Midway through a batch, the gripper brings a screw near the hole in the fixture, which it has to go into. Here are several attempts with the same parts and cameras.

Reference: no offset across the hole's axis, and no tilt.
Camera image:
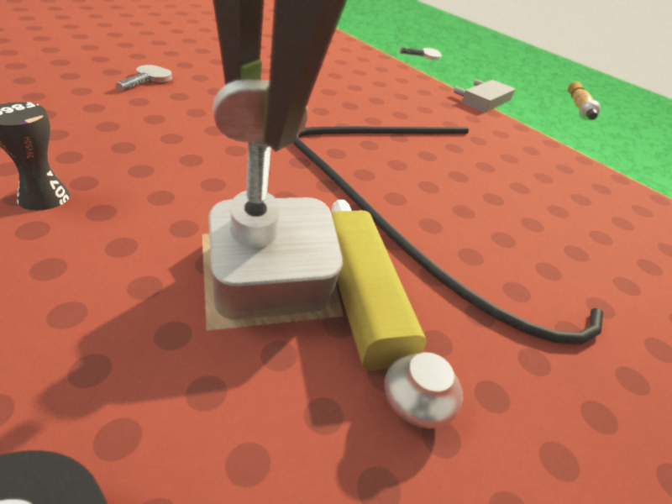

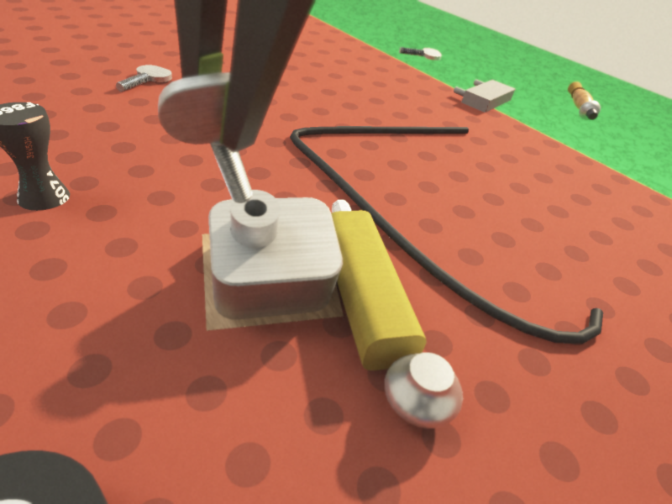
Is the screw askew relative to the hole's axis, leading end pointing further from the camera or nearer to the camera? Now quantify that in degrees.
Further, 3°

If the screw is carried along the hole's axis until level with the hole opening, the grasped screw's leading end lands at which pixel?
(241, 217)

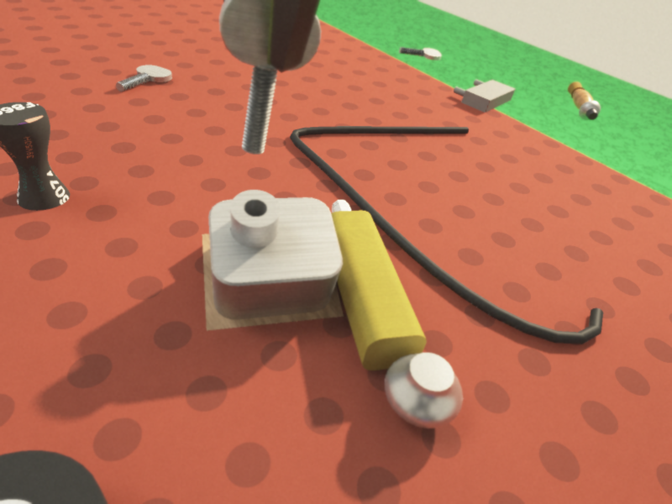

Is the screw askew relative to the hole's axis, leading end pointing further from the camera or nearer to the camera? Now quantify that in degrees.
Nearer, 15°

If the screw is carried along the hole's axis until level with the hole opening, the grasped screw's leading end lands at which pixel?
(250, 205)

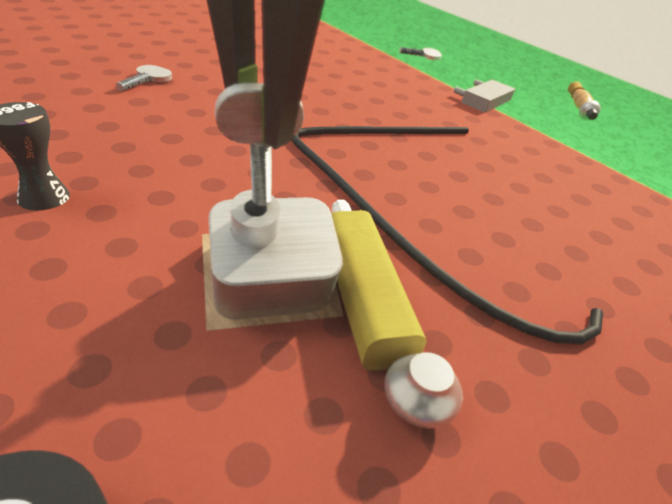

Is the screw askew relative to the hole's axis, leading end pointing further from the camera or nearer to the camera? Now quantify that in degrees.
Nearer, 4°

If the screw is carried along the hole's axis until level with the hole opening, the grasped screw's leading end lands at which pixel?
(261, 201)

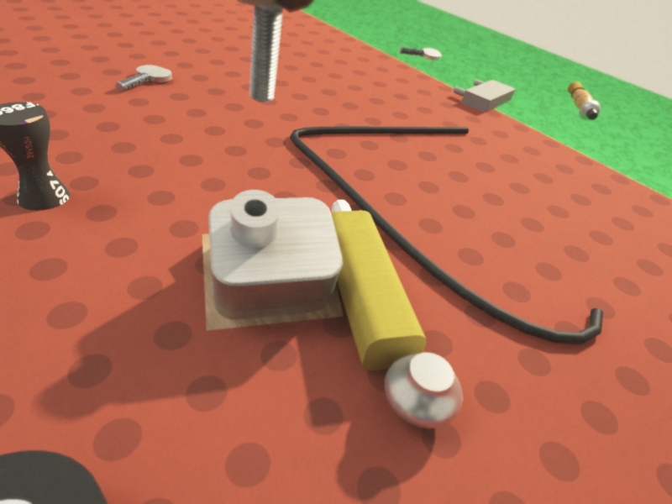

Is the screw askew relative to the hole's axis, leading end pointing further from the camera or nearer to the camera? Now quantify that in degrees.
Further, 1°

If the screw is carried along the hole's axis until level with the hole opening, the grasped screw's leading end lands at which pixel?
(255, 200)

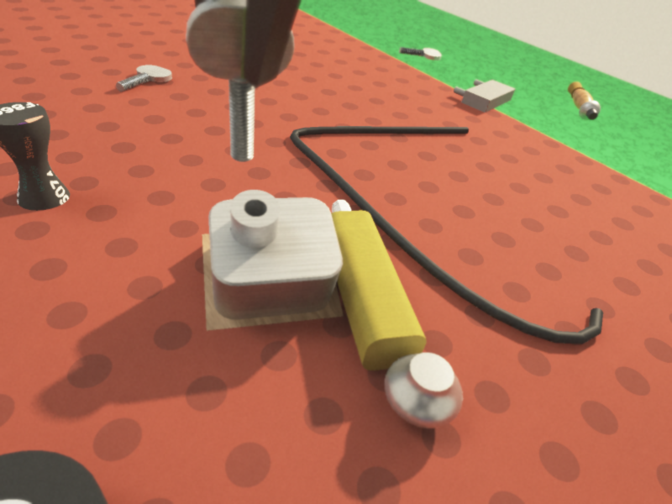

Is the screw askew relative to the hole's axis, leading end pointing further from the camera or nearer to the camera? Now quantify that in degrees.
Nearer, 6°

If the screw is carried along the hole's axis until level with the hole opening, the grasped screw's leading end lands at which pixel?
(240, 208)

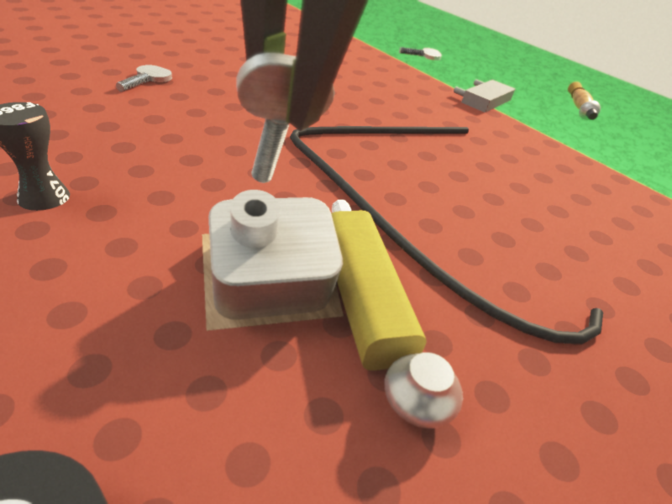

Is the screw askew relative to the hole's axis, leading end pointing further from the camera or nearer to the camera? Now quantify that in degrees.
Further, 2°

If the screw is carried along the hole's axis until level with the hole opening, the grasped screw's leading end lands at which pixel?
(259, 205)
